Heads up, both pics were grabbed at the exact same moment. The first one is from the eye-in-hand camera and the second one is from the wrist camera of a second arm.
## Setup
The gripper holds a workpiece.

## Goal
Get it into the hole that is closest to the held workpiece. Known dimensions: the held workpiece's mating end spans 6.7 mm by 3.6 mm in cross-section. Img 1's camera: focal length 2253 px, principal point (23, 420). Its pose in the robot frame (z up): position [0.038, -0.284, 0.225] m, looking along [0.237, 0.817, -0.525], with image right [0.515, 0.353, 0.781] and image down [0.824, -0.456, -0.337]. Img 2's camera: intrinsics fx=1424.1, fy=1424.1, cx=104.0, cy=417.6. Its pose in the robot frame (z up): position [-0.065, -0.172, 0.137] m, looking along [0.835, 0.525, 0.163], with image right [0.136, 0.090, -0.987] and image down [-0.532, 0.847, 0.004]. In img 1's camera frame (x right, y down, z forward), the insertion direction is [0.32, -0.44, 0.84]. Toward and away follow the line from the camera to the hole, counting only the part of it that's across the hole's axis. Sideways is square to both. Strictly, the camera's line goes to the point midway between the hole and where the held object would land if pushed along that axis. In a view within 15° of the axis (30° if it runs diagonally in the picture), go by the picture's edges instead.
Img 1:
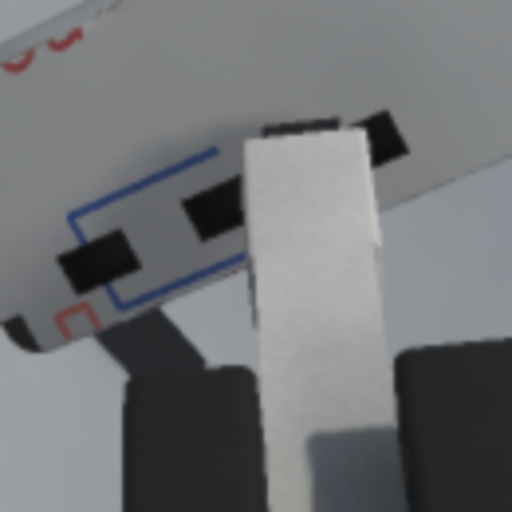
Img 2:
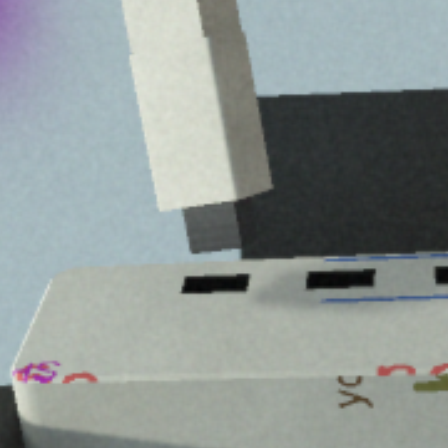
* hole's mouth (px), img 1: (360, 147)
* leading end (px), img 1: (302, 138)
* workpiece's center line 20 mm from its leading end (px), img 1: (315, 273)
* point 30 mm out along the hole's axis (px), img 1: (284, 280)
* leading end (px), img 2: (224, 248)
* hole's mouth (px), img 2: (215, 283)
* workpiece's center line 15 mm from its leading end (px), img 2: (199, 110)
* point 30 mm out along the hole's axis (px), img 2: (190, 24)
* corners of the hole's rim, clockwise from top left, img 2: (185, 276), (250, 273), (247, 291), (180, 294)
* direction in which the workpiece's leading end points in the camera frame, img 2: [0.20, 0.96, 0.20]
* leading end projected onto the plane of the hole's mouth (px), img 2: (229, 301)
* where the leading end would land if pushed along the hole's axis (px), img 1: (318, 113)
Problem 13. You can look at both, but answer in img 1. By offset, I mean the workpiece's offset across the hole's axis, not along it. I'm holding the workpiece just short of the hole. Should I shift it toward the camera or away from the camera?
I should shift it away from the camera.
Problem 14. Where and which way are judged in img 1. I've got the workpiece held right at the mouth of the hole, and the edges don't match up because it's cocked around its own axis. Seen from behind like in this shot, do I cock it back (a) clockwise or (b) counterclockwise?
b
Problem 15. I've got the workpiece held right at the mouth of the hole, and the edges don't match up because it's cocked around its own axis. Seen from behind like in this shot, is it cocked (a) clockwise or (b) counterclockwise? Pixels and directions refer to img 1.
a
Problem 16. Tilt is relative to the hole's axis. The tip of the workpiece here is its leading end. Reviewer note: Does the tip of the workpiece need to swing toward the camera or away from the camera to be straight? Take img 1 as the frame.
The tip needs to swing 3° away from the camera.
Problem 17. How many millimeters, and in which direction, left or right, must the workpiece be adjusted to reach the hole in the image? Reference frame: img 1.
4.8 mm, right
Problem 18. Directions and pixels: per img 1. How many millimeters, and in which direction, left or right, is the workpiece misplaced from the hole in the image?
4.8 mm, left
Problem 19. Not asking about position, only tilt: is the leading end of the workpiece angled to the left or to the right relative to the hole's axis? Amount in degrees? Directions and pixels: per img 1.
19 degrees left
